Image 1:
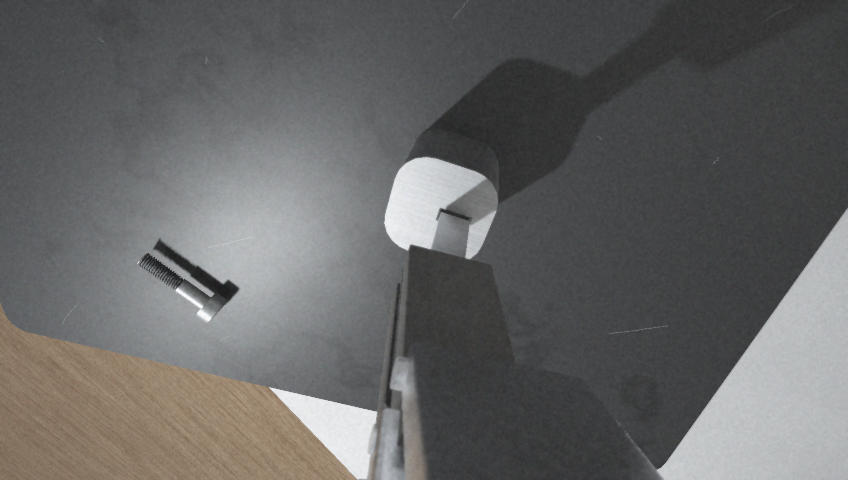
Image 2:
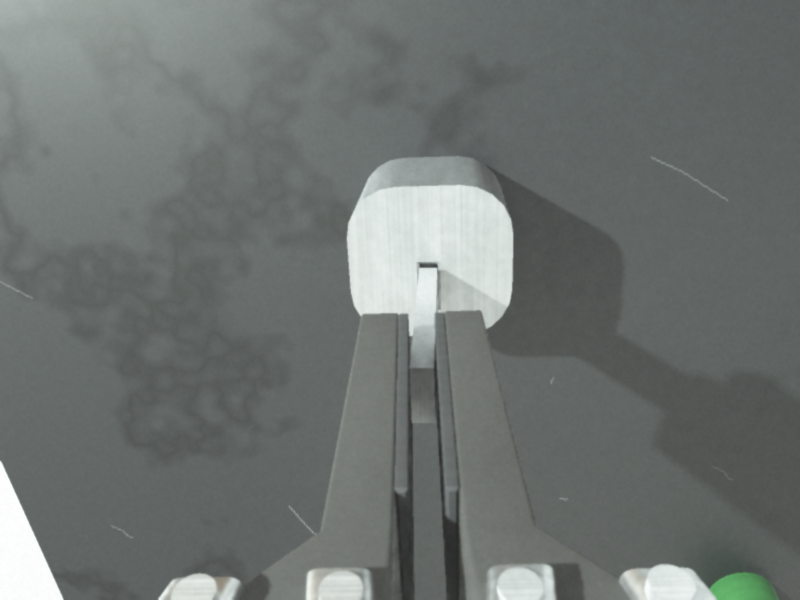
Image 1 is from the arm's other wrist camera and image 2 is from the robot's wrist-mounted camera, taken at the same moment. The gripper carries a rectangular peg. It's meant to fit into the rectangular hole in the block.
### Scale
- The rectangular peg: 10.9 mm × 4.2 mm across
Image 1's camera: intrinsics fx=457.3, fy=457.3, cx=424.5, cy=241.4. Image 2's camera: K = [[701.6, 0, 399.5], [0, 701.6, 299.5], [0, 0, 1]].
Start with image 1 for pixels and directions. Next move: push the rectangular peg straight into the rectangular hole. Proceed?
Yes. It's lined up and straight, so push it straight in.
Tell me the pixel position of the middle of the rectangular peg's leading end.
(453,221)
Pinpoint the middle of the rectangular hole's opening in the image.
(453,219)
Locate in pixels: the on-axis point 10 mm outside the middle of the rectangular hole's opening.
(451,232)
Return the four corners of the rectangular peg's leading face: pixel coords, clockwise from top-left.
(440,211), (470,221), (466,231), (437,221)
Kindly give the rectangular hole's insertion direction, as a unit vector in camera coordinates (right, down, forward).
[0.14, -0.50, 0.86]
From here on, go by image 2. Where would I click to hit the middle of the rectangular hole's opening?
(429,286)
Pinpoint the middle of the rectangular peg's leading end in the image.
(428,289)
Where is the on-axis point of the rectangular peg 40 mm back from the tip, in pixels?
(424,369)
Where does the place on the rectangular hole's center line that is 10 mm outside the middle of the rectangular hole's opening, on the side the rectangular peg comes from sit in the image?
(428,302)
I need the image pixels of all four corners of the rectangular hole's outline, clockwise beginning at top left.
(419,264), (437,264), (438,307), (420,307)
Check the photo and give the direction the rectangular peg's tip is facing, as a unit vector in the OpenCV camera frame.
[0.06, -0.38, 0.92]
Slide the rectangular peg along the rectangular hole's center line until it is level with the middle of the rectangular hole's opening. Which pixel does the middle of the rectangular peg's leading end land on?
(429,286)
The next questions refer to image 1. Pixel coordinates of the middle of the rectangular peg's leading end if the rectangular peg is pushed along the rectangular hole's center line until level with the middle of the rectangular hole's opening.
(454,219)
